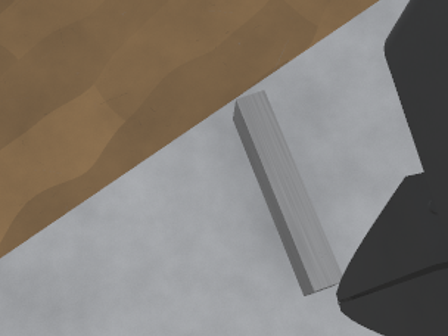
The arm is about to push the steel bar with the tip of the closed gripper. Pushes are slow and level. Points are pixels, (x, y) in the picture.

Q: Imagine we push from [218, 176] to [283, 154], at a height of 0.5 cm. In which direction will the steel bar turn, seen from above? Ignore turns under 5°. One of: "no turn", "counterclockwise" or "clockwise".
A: clockwise
